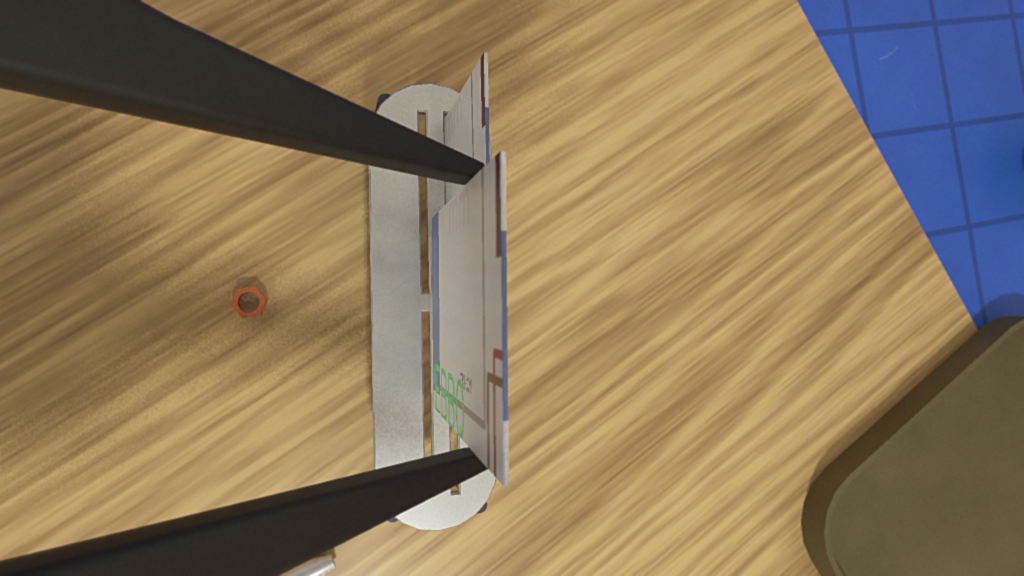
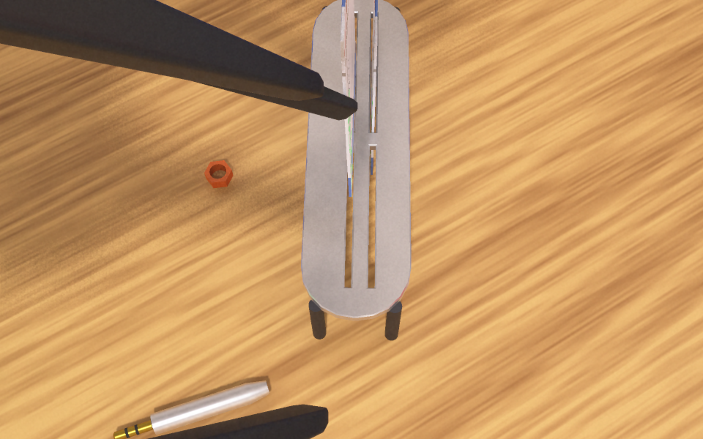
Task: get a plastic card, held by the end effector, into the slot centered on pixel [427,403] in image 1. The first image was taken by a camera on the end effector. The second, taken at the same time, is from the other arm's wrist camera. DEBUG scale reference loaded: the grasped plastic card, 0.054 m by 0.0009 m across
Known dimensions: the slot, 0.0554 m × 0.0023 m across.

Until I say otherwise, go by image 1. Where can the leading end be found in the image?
[434, 312]
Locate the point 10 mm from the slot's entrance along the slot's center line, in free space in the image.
[432, 407]
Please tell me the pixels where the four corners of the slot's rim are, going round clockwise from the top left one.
[422, 312], [429, 311], [433, 494], [425, 495]
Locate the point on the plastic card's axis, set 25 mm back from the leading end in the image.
[447, 313]
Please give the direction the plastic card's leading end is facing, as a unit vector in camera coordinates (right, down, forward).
[-0.24, 0.02, 0.97]
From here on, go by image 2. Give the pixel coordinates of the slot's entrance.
[349, 212]
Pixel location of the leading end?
[352, 128]
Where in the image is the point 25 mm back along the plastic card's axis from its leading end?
[351, 88]
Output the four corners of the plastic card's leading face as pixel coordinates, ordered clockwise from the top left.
[353, 68], [355, 68], [351, 193], [349, 193]
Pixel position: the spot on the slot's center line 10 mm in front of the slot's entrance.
[349, 200]
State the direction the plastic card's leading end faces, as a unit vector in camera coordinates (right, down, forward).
[0.02, 0.42, 0.91]
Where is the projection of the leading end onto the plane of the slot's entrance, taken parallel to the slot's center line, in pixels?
[352, 145]
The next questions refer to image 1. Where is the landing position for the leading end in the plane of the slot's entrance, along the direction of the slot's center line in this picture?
[428, 312]
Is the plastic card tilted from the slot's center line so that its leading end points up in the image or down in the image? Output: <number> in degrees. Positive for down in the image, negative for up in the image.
-1
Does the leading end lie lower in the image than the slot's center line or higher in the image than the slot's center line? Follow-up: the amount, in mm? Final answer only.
28 mm higher
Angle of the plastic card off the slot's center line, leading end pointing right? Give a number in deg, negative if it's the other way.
+1
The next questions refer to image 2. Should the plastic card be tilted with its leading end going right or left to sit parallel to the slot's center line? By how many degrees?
1° left
